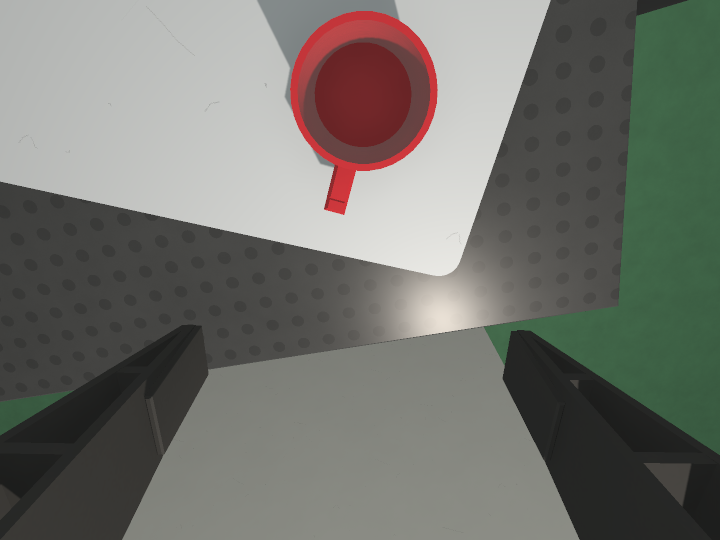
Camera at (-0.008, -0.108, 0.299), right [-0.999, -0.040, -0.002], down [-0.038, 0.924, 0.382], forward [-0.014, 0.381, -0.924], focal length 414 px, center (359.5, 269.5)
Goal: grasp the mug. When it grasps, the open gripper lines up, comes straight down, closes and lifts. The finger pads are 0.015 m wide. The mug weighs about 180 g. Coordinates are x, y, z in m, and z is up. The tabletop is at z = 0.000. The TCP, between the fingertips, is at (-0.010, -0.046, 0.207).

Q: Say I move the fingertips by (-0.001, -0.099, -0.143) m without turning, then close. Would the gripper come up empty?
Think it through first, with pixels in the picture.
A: Open fingertips: (287, 15) and (447, 18)
Their height above the table: 0.063 m
Way in: clear.
The fingers overlap it by 0.020 m from their tips.
They meet a corner or a slope.
That's too steep for friction to hold.
Answer: Yes.
